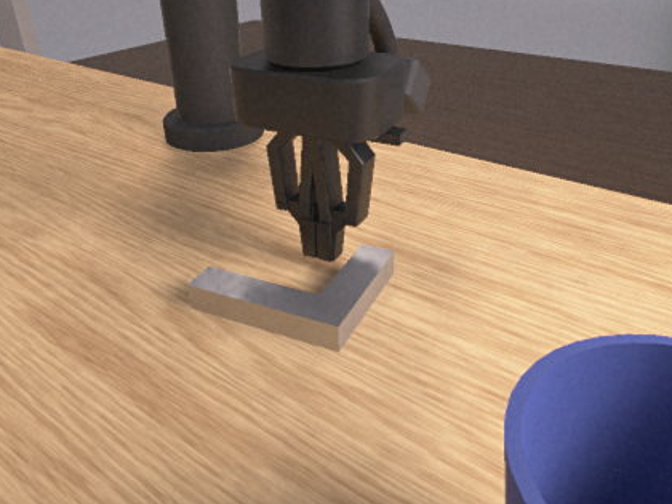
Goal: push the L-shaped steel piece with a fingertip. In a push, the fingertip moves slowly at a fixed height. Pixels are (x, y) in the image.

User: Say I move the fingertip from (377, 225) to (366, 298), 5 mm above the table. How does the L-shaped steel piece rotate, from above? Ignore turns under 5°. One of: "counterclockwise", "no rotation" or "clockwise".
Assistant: clockwise
